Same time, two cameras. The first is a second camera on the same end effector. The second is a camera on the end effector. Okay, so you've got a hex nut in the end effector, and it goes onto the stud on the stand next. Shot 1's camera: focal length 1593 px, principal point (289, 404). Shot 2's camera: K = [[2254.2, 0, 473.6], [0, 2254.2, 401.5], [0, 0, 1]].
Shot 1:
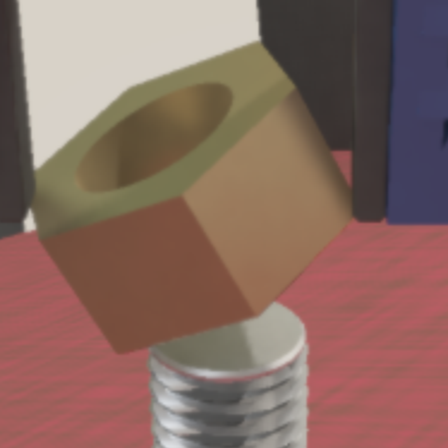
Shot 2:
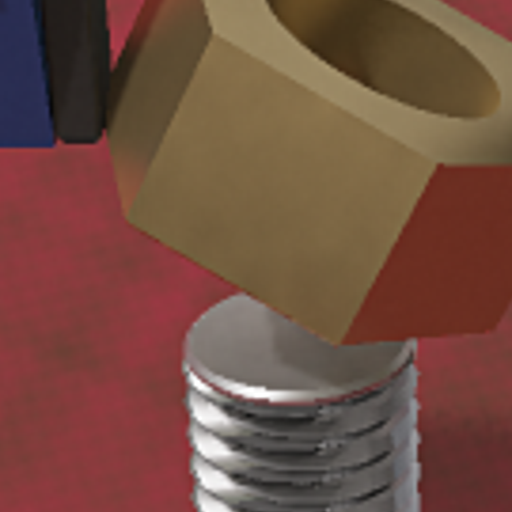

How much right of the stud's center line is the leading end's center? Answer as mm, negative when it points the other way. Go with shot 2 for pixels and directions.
0.0

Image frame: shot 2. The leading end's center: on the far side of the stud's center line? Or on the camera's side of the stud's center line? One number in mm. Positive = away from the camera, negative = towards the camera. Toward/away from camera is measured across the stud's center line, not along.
0.0

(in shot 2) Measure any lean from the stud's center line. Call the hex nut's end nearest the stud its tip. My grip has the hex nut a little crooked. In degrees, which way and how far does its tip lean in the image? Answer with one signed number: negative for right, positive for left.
27°
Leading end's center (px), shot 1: (224, 253)
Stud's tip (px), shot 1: (226, 331)
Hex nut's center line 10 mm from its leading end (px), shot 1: (154, 138)
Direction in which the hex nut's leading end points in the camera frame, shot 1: [0.45, 0.73, 0.52]
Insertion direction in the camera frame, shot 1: [0.00, 0.83, 0.56]
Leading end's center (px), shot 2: (293, 221)
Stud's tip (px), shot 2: (299, 334)
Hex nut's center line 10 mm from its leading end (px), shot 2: (382, 47)
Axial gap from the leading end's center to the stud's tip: 6.4 mm
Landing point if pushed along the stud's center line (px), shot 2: (299, 334)
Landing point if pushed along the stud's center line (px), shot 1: (226, 331)
